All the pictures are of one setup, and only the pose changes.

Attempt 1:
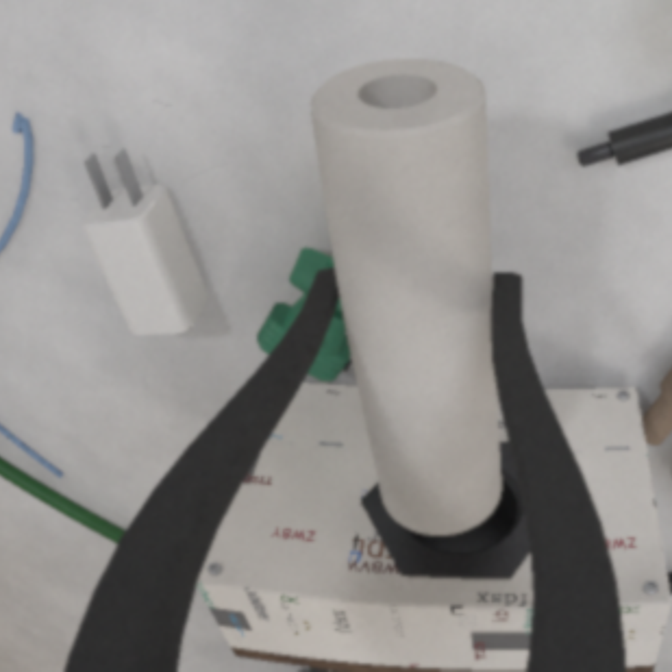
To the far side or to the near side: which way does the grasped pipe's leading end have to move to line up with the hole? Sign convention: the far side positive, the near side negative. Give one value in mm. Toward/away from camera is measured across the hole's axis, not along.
5.1
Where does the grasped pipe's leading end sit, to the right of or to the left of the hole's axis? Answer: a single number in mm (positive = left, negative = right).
5.3
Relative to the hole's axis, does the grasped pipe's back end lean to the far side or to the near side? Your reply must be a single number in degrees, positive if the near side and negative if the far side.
3
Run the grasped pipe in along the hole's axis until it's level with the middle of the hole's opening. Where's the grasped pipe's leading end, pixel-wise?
(444, 517)
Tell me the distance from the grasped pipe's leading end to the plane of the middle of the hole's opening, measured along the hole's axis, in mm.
16.0 mm

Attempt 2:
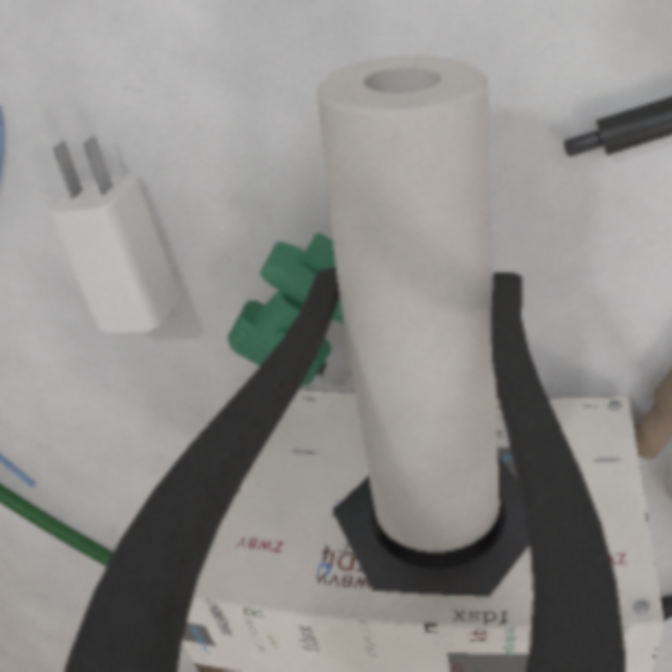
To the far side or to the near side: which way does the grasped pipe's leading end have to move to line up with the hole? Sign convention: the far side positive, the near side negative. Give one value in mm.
0.0
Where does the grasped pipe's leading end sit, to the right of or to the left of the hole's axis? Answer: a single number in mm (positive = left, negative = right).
0.0
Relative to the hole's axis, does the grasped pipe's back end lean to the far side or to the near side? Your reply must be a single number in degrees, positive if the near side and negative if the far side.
0
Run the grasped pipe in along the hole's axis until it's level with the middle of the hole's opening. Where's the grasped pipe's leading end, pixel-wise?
(438, 515)
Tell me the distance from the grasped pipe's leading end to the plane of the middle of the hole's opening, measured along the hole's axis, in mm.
5.6 mm

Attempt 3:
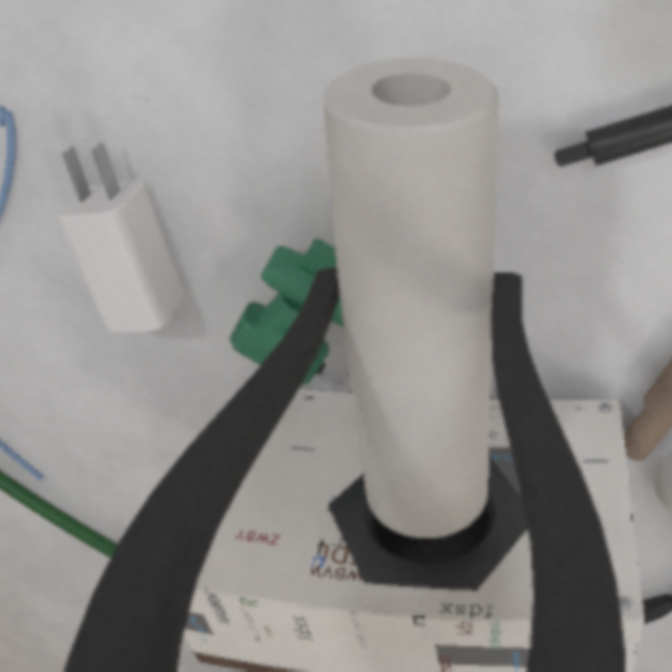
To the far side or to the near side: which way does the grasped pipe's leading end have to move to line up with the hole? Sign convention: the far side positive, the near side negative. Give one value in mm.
0.0
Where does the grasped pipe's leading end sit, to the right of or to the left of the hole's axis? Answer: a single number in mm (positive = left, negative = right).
0.0
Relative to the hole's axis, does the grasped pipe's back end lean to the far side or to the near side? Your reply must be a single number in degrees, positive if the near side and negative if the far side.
5
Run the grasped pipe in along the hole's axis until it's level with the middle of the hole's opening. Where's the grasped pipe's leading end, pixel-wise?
(429, 512)
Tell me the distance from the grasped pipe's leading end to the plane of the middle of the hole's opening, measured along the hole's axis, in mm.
11.3 mm

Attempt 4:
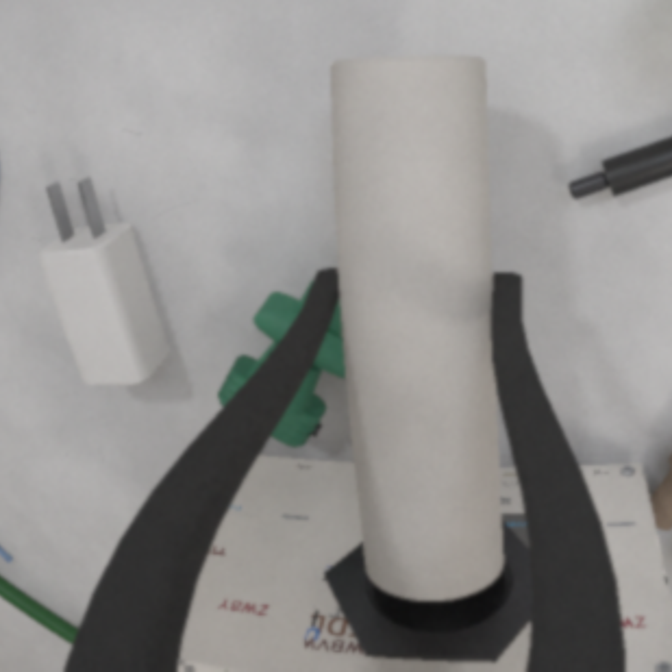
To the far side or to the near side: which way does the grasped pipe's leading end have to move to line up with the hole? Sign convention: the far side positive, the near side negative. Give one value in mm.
2.6
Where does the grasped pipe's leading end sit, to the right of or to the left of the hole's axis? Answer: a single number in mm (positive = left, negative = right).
0.6
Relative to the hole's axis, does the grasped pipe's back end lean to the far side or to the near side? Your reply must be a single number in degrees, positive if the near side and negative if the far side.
-10
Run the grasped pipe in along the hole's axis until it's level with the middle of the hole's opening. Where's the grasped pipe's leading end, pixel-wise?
(437, 587)
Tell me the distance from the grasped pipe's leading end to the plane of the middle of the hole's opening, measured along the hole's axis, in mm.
10.1 mm

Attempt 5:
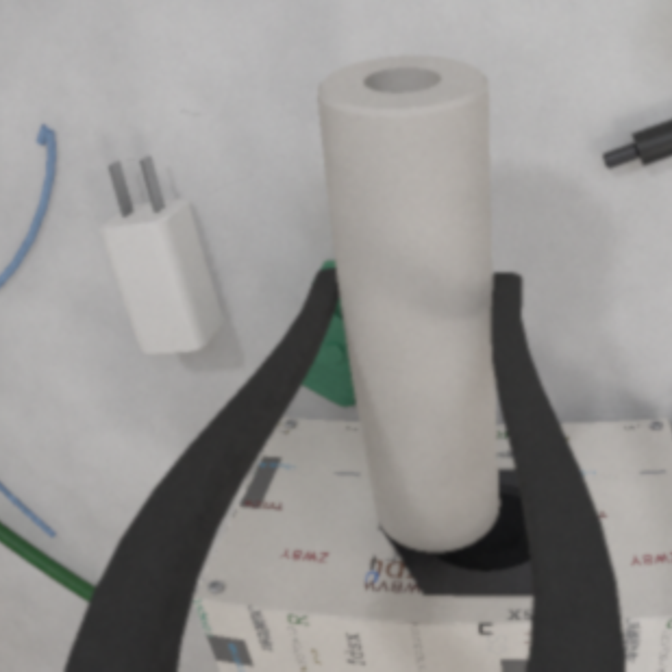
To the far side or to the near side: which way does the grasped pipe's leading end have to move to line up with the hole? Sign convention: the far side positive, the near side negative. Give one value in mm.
-3.9
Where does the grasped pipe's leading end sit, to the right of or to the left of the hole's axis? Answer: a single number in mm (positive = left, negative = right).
14.1
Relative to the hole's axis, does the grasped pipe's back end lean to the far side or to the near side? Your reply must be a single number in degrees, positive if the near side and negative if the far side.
9
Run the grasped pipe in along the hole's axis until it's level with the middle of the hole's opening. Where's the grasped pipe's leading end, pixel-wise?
(438, 519)
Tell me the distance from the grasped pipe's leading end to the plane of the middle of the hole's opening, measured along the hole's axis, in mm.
6.2 mm

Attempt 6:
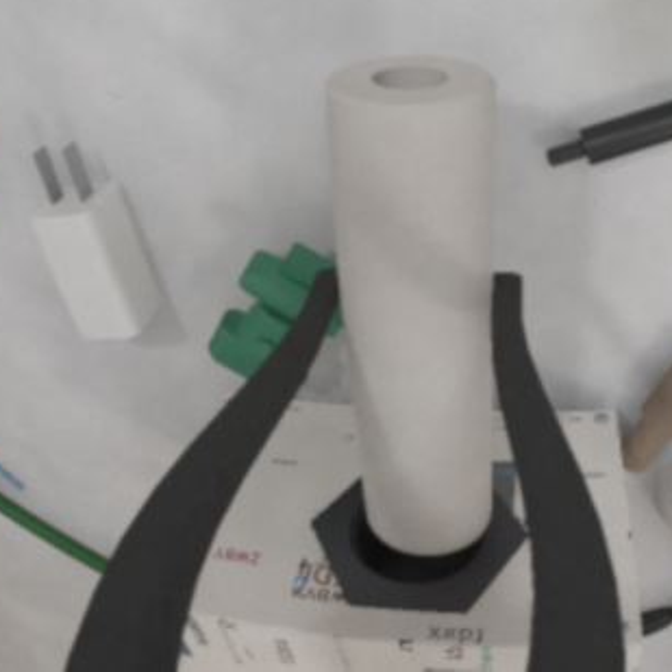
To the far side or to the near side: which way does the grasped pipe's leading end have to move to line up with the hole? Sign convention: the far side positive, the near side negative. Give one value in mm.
-3.2
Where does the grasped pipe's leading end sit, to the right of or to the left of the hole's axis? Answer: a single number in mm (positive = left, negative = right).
-4.2
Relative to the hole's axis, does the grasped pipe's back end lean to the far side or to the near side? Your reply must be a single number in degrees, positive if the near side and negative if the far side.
-1
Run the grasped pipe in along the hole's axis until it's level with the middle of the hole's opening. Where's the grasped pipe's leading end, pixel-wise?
(430, 520)
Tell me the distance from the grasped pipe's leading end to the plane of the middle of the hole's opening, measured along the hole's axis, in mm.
6.0 mm

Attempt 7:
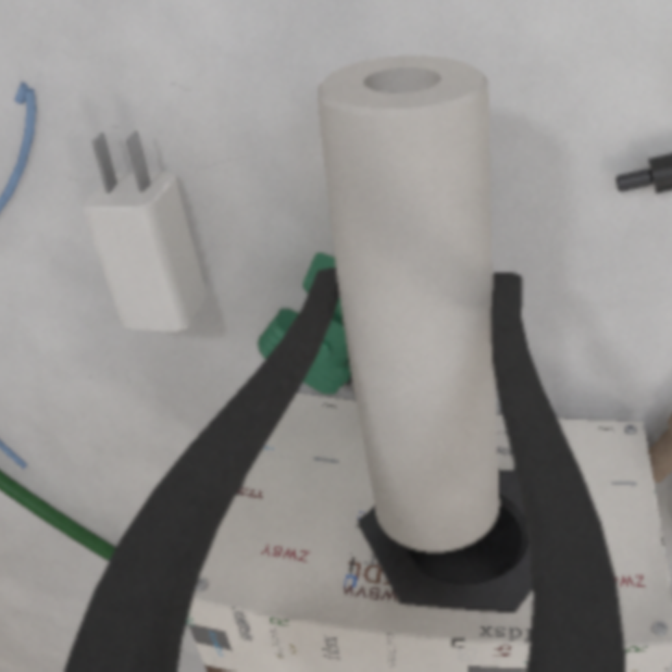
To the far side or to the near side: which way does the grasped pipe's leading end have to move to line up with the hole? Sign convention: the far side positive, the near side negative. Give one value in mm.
0.1
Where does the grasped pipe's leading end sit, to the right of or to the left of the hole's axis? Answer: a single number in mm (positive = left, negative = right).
8.2
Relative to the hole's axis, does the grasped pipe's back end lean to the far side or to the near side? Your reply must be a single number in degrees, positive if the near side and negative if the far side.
-1
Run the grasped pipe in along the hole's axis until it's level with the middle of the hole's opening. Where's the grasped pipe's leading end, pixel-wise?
(436, 530)
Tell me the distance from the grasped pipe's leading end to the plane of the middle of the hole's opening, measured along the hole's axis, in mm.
13.0 mm

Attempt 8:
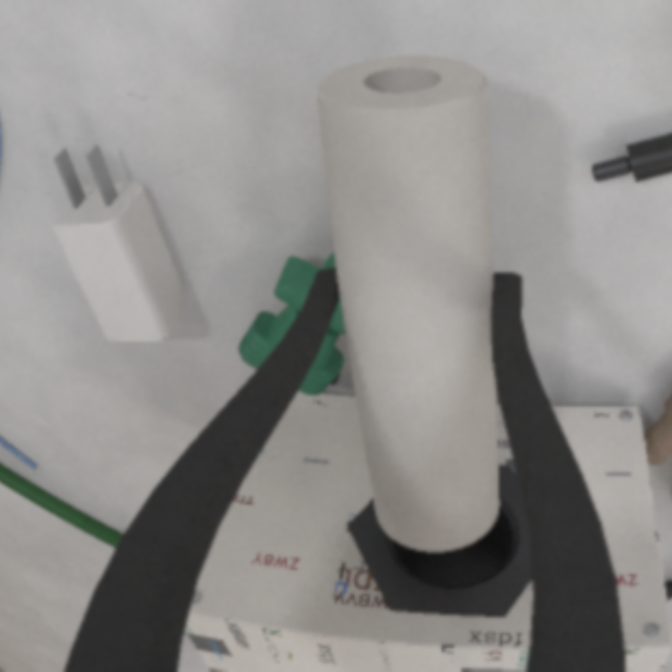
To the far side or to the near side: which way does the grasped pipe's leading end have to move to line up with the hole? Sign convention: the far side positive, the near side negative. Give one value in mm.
-3.1
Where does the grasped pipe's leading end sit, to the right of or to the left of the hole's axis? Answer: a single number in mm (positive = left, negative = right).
4.1
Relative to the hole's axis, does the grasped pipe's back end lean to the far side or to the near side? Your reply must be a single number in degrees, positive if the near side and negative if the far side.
-5
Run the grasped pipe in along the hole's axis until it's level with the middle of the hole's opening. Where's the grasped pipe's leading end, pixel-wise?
(438, 525)
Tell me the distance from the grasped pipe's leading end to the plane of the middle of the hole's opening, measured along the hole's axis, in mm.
11.7 mm
